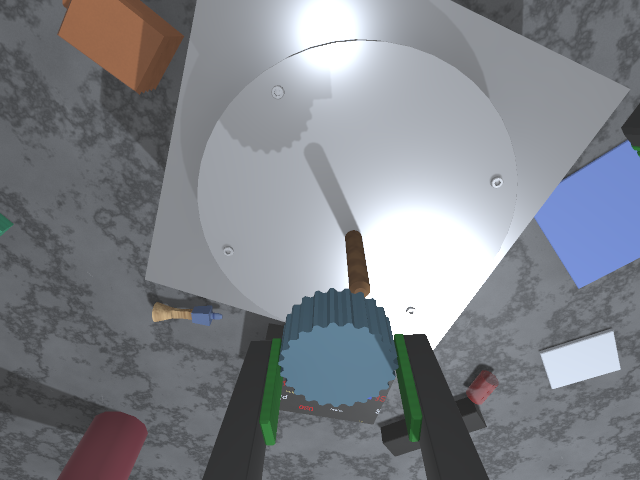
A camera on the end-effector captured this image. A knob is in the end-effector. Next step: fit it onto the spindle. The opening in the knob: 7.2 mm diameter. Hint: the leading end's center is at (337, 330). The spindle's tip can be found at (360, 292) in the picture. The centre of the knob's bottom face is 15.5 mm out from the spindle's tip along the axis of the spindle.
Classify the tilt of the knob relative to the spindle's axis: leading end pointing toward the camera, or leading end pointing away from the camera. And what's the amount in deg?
0°
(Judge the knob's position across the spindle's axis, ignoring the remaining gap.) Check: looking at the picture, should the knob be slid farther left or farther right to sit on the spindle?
Farther right
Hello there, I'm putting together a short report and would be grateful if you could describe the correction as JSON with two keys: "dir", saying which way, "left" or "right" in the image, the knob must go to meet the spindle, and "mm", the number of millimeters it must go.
{"dir": "right", "mm": 8}
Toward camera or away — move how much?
1 mm toward the camera.
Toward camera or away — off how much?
1 mm away from the camera.
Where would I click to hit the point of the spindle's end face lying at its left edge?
(354, 293)
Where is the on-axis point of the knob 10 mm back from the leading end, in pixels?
(337, 357)
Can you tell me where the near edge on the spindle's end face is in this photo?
(360, 288)
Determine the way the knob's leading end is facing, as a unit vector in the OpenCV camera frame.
[0.02, -0.49, 0.87]
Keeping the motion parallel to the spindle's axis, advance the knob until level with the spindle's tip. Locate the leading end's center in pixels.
(336, 296)
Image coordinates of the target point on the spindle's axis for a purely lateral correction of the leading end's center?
(364, 326)
